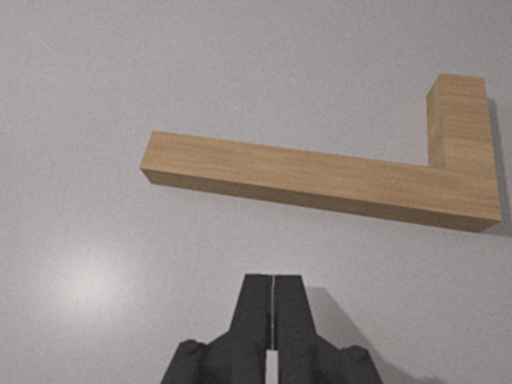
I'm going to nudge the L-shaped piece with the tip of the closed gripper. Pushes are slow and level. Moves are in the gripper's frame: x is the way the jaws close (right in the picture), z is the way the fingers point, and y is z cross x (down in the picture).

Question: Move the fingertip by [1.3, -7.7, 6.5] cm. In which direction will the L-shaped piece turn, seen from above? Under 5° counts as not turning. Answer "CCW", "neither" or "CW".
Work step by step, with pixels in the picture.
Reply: The push goes from [272, 291] to [301, 89].
In the picture, it goes mostly up.
The center of mass is at [349, 166].
The push's line passes left of the center of mass.
Pushing up, left of the center of mass, turns it clockwise.
Answer: CW
